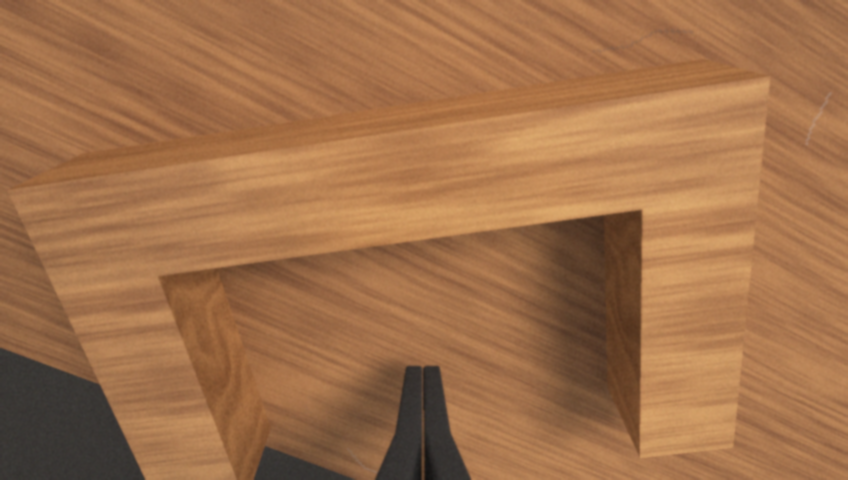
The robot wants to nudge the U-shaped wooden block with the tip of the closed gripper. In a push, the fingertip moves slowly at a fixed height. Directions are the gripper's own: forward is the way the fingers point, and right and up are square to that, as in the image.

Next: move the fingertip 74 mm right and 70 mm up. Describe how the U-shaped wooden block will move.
It slides, and turns counterclockwise by about 10° (seen from above).

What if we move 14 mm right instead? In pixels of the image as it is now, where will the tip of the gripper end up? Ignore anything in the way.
(468, 392)

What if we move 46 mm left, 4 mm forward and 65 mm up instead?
(242, 177)
